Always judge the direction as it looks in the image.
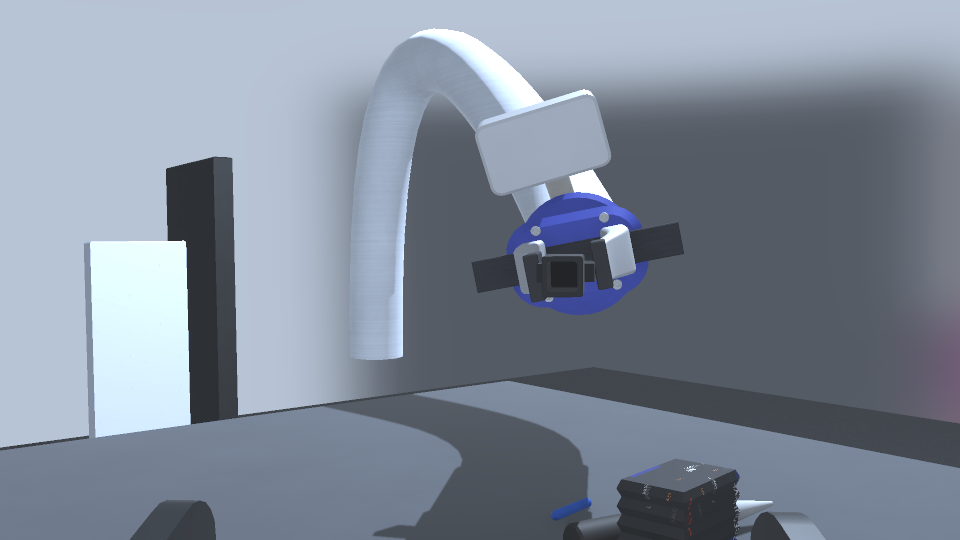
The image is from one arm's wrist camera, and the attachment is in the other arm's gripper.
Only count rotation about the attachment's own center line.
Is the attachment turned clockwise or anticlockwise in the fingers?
clockwise
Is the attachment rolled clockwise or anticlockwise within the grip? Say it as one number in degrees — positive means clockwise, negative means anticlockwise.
10
